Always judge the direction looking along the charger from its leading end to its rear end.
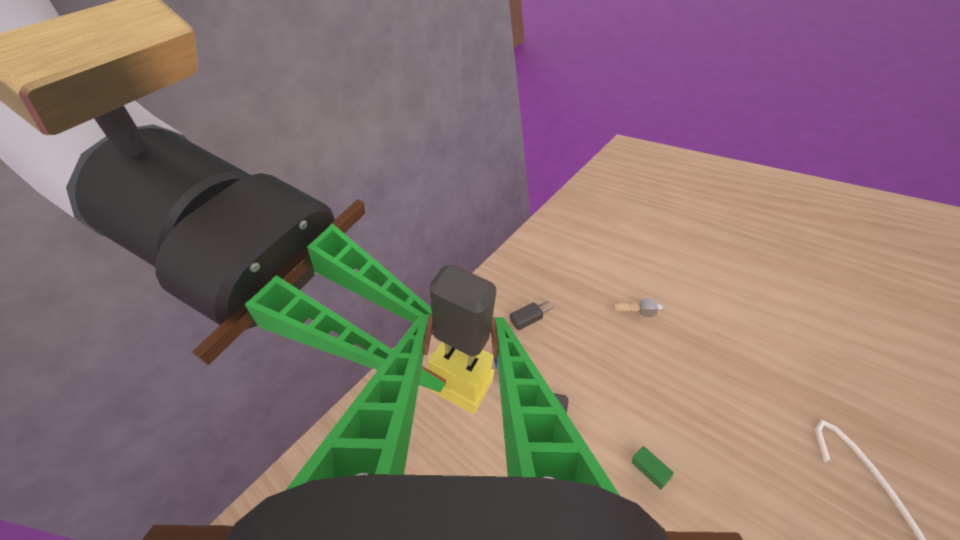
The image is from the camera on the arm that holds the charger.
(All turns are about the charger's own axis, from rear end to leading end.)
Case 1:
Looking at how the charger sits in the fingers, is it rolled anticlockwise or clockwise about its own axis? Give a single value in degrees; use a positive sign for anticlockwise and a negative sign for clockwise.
28
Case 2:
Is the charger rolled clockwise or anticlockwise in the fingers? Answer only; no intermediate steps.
anticlockwise
